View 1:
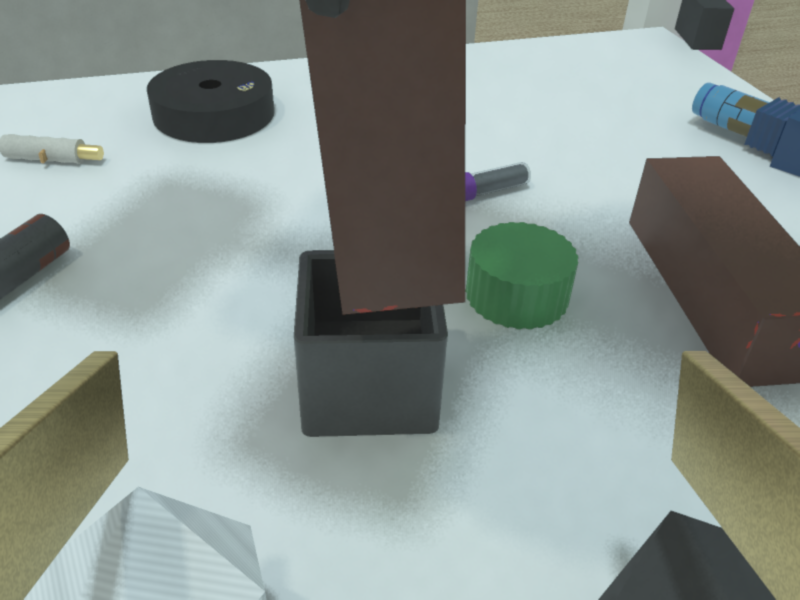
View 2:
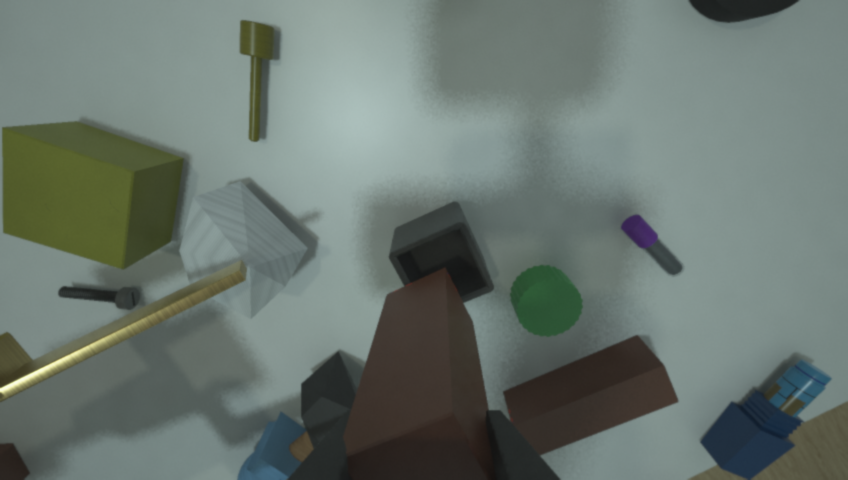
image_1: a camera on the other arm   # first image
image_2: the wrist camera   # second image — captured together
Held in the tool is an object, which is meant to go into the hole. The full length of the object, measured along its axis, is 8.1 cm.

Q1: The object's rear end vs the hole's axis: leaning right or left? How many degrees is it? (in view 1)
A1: left, 5°

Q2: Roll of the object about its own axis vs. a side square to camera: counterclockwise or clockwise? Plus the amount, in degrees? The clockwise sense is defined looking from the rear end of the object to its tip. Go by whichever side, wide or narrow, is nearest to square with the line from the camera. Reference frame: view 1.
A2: counterclockwise, 2°

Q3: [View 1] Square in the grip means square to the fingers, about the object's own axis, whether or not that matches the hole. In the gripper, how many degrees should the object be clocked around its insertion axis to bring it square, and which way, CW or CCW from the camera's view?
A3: 27° CW

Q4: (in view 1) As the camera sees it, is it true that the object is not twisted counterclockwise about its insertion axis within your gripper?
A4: No

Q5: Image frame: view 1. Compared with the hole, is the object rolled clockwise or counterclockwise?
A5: counterclockwise

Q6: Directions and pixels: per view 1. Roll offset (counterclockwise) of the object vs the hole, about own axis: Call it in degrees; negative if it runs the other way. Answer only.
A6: 2

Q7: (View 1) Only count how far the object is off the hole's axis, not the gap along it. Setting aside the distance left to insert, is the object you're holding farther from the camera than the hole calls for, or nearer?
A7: Nearer
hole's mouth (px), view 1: (369, 291)
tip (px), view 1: (399, 272)
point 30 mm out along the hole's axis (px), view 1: (369, 184)
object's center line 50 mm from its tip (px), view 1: (383, 52)
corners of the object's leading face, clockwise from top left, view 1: (342, 244), (447, 235), (462, 302), (345, 314)
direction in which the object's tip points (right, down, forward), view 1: [0.05, 0.76, 0.64]
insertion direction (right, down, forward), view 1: [-0.03, 0.77, 0.64]
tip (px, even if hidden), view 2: (430, 307)
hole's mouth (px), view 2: (442, 272)
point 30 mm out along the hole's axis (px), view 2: (445, 309)
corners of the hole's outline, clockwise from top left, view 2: (396, 257), (460, 229), (486, 287), (425, 312)
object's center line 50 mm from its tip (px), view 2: (426, 387)
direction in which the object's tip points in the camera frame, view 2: [0.03, -0.28, 0.96]
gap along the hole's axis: 12.6 mm
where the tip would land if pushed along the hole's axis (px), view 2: (429, 292)
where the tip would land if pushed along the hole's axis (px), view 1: (397, 315)
